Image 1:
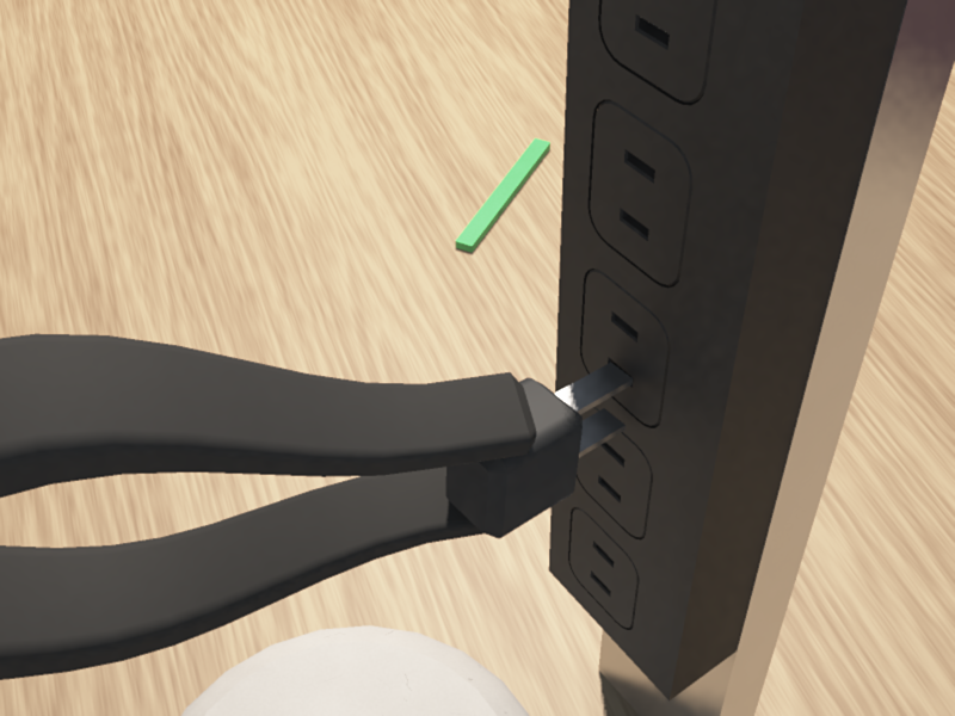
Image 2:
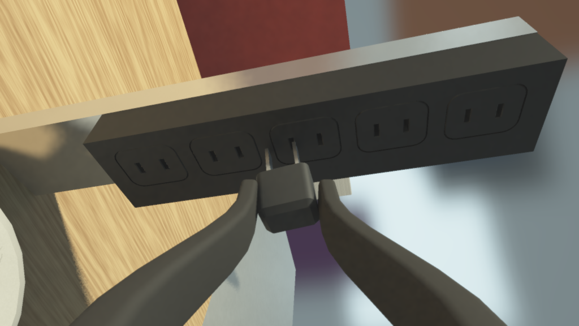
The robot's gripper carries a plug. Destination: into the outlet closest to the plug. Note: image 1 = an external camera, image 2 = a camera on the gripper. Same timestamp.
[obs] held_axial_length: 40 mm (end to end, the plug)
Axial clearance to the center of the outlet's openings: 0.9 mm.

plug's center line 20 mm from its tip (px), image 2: (285, 181)
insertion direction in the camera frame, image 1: [0.81, -0.44, 0.39]
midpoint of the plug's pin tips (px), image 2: (281, 149)
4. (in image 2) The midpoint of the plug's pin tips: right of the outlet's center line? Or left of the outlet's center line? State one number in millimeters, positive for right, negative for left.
-11.3
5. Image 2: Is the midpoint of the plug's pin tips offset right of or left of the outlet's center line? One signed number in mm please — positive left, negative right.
11.3
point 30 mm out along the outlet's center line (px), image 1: (499, 419)
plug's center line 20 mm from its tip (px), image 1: (545, 438)
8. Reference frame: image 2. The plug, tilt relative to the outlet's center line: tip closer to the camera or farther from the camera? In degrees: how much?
2 degrees closer
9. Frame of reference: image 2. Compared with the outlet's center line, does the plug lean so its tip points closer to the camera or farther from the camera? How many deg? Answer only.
2 degrees closer
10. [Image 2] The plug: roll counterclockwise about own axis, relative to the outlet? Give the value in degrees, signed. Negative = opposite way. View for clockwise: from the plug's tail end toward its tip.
2
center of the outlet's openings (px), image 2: (306, 142)
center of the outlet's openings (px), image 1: (622, 349)
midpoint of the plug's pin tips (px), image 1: (619, 395)
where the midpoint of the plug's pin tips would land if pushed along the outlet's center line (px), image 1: (622, 393)
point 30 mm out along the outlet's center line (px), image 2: (308, 191)
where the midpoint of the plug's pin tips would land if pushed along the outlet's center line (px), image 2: (281, 148)
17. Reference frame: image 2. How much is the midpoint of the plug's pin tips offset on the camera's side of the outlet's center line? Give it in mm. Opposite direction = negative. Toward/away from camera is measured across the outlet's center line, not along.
-3.5
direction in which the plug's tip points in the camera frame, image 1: [0.78, -0.40, 0.49]
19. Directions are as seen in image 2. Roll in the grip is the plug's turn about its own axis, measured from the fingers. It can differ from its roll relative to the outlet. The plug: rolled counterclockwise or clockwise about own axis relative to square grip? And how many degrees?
14 degrees counterclockwise
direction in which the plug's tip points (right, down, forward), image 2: [-0.10, -0.72, 0.69]
